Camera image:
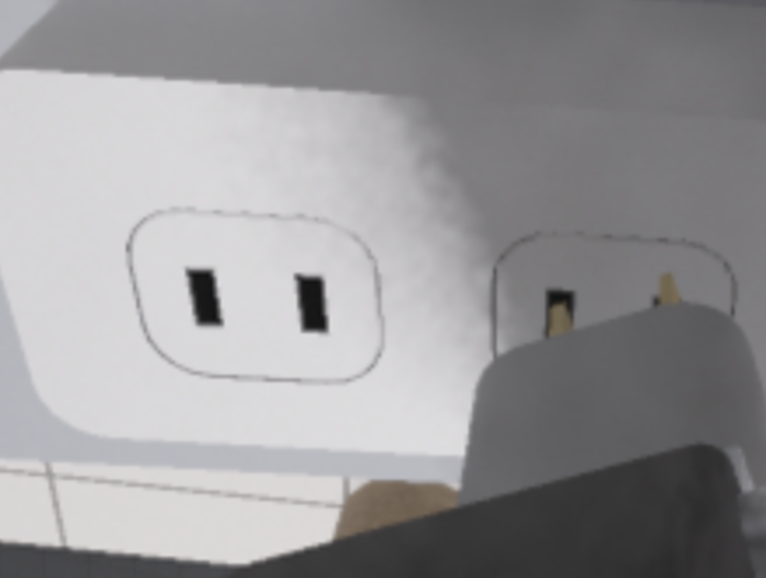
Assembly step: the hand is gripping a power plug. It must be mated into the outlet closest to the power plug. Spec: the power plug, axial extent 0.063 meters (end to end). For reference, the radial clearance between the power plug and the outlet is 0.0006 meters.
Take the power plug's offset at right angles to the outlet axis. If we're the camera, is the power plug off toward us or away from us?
toward us
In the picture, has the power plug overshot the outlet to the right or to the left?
It has overshot to the right.
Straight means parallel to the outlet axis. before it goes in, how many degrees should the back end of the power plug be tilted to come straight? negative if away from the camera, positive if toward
-2°
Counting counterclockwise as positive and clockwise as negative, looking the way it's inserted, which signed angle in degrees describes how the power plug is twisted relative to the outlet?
22°
